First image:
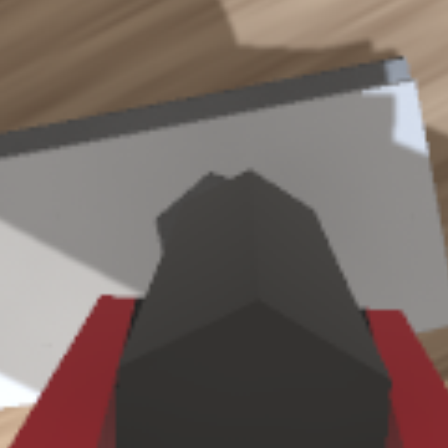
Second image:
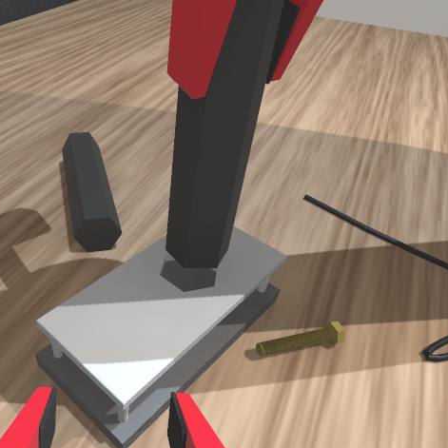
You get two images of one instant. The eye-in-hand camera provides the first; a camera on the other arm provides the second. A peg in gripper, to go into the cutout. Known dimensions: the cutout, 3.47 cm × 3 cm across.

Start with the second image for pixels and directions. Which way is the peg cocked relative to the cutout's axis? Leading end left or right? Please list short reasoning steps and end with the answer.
Leading end at (196, 249)
50 mm back along its center line: (209, 164)
If it were straight, that would be at (213, 166)
The difference has a component of 3.5 px left
At about 2.23 px/mm, that's 3.5 / 2.23 = 1.6 mm
Its tail end leans asin(1.6 / 50) = 2° that way, so its leading end points right
Answer: Right
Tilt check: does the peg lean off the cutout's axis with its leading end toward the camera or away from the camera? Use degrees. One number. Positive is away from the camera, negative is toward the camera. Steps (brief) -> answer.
Leading end at (196, 249)
50 mm back along its center line: (209, 164)
If it were straight, that would be at (213, 166)
The difference has a component of 1.1 px away from the camera
At about 1.12 px/mm, that's 1.1 / 1.12 = 1.0 mm
Its tail end leans asin(1.0 / 50) = 1° that way, so its leading end points toward the camera
Answer: -1
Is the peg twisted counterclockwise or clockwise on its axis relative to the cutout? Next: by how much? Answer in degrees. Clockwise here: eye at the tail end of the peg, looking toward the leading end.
Clockwise, 14°
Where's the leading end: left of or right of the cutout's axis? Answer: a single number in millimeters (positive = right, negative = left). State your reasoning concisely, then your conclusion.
Leading end at (196, 249), cutout at (189, 269)
Gap along the axis ≈ 10.8 mm
Pushed straight in, it lands at (193, 264)
Its miss has a component of 3.5 px right
Scale that way ≈ 1.81 px/mm
Offset = 3.5 / 1.81 = 1.9 mm
Answer: 1.9
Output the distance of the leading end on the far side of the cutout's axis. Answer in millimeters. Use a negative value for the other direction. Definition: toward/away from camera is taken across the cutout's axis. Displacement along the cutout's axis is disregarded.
5.2
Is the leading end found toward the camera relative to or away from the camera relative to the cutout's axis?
Away
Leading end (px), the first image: (246, 243)
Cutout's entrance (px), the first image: (224, 242)
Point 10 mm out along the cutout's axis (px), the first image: (223, 252)
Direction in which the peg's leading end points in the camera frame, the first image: [-0.06, 0.02, 1.00]
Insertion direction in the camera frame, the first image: [-0.07, -0.02, 1.00]
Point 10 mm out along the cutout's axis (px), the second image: (191, 256)
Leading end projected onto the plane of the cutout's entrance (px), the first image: (246, 233)
